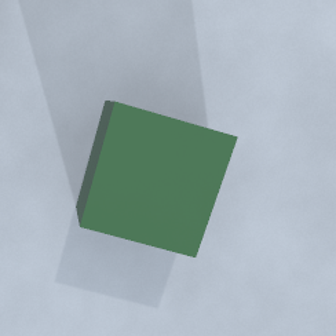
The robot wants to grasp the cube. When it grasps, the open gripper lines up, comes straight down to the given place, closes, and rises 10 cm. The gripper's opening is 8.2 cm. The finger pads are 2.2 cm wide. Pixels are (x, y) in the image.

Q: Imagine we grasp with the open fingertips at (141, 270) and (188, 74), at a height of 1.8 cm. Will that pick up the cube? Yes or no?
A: Yes
